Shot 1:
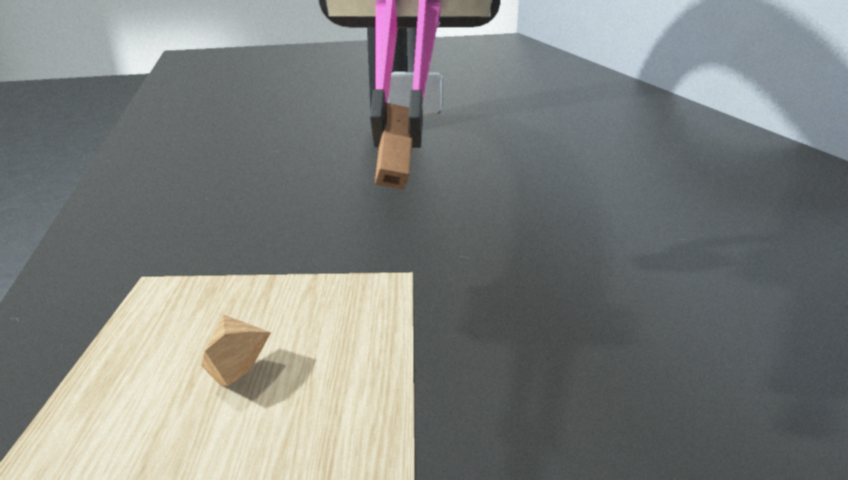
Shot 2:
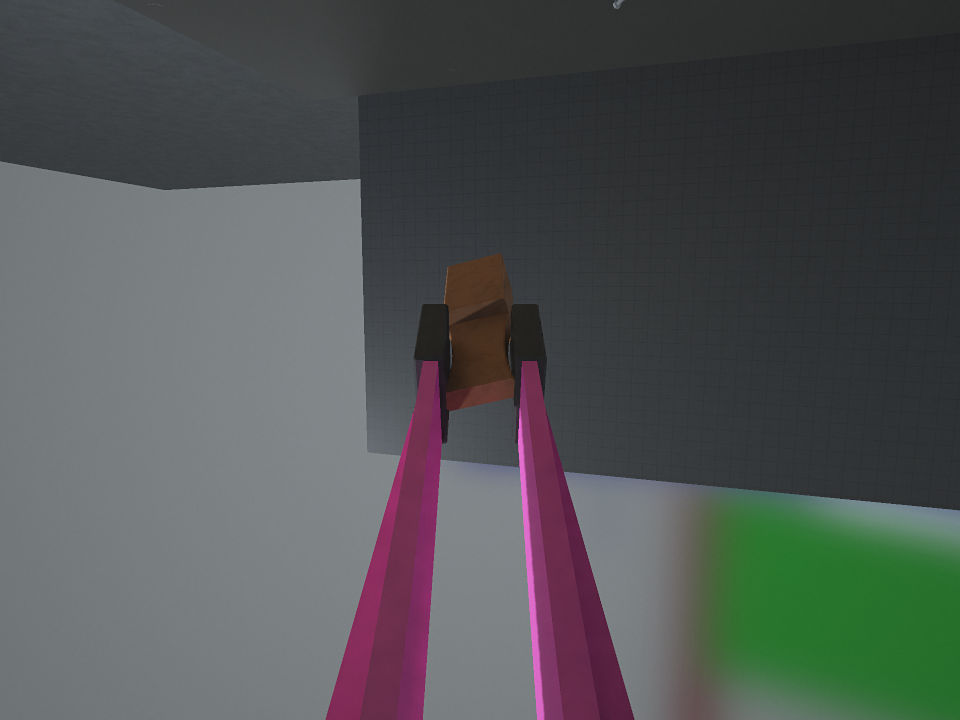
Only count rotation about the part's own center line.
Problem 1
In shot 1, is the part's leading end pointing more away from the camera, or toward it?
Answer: toward
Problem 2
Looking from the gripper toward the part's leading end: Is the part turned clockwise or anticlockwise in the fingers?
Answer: anticlockwise
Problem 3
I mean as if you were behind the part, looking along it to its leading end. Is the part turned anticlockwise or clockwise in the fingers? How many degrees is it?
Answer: anticlockwise, 16°
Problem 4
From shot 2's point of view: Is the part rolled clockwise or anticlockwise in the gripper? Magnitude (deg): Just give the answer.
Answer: anticlockwise, 16°
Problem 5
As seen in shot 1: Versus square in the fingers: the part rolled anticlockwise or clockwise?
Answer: clockwise
